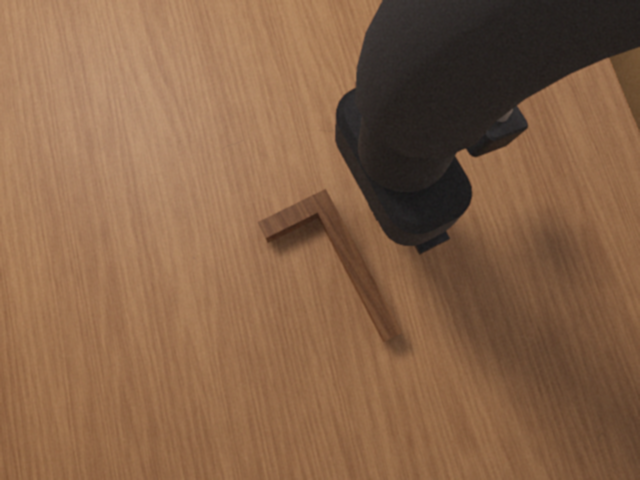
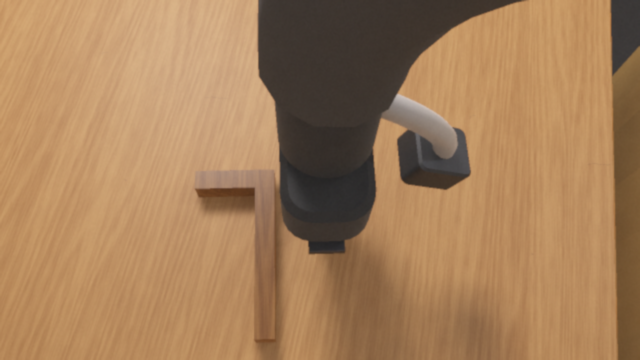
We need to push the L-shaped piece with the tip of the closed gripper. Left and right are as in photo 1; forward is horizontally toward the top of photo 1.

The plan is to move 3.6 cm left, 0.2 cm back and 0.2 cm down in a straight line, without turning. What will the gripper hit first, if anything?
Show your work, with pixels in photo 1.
Path of the gripper's tip: [382, 208] to [335, 210]
Height above the table: 1.0 cm to 0.7 cm
After 2.8 cm, a finger hits the L-shaped piece at [333, 204].
Answer: The L-shaped piece
